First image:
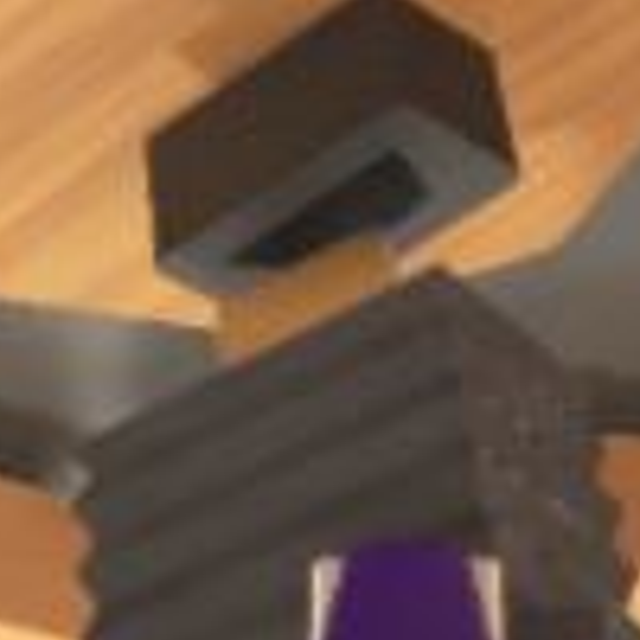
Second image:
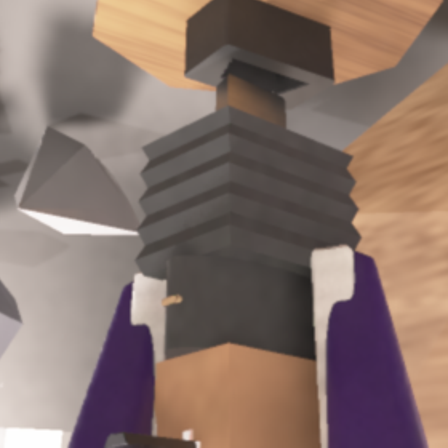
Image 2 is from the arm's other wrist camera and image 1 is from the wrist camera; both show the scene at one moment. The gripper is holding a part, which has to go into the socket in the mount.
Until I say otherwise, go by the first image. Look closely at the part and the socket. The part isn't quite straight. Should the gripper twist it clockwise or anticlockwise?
anticlockwise
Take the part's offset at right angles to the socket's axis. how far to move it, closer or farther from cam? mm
closer, 1 mm
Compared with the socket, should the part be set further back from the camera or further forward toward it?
Further forward
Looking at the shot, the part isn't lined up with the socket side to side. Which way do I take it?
Right
